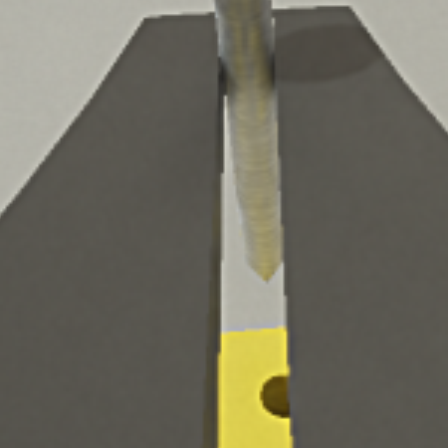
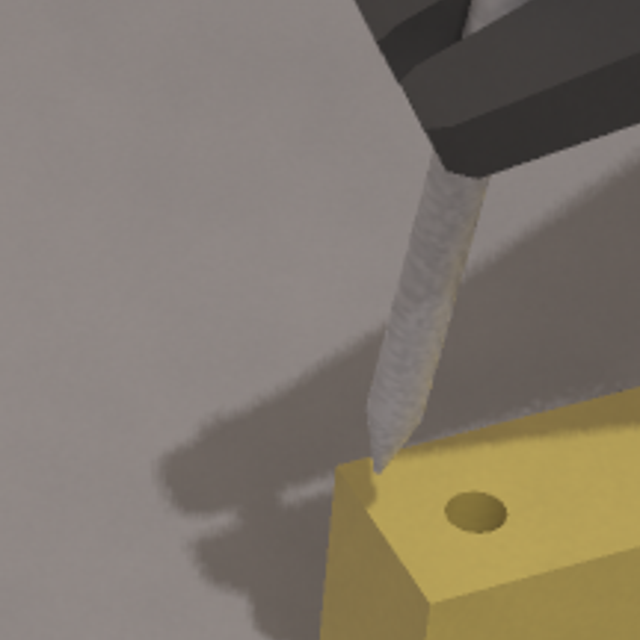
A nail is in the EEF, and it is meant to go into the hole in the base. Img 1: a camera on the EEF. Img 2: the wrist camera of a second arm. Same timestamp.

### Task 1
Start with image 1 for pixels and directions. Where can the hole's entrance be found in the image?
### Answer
(283, 396)
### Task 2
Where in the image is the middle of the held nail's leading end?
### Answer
(266, 279)
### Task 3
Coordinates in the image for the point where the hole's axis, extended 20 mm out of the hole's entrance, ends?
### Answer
(294, 294)
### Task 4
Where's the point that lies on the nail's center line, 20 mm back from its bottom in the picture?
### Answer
(258, 180)
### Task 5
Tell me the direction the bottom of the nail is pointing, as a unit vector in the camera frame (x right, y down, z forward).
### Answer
[0.10, 0.51, 0.85]
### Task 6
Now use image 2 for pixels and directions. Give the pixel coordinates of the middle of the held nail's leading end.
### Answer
(378, 471)
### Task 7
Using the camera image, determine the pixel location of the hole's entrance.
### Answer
(476, 512)
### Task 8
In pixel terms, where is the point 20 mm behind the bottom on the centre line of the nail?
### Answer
(438, 250)
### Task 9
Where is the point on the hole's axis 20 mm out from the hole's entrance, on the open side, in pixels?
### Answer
(507, 291)
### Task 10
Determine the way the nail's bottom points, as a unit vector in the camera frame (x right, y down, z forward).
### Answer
[-0.09, 0.66, 0.75]
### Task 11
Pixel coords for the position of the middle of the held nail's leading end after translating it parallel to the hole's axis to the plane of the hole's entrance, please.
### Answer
(369, 548)
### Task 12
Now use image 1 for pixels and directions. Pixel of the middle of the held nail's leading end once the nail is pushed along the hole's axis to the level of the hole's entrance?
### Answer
(263, 315)
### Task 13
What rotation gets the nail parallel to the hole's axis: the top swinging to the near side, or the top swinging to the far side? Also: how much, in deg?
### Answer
6° to the far side
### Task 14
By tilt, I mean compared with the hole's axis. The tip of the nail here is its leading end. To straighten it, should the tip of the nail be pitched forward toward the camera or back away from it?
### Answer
The tip should be pitched forward toward the camera.
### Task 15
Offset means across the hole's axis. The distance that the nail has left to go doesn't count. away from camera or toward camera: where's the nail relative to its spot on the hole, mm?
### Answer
away from camera, 8 mm
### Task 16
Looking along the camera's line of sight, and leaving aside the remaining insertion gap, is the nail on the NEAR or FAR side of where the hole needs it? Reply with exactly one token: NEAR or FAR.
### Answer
FAR
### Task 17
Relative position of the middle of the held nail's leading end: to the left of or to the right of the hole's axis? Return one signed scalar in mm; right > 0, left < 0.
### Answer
-3
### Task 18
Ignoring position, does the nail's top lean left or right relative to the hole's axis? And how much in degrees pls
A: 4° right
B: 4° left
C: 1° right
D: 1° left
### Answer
B
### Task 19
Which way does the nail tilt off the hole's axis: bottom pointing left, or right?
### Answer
Right
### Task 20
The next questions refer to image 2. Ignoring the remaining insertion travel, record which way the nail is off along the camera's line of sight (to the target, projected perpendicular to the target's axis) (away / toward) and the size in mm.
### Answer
Toward, 5 mm
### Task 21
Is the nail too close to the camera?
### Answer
Yes.
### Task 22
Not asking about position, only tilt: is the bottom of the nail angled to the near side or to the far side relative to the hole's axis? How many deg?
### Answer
2° to the far side
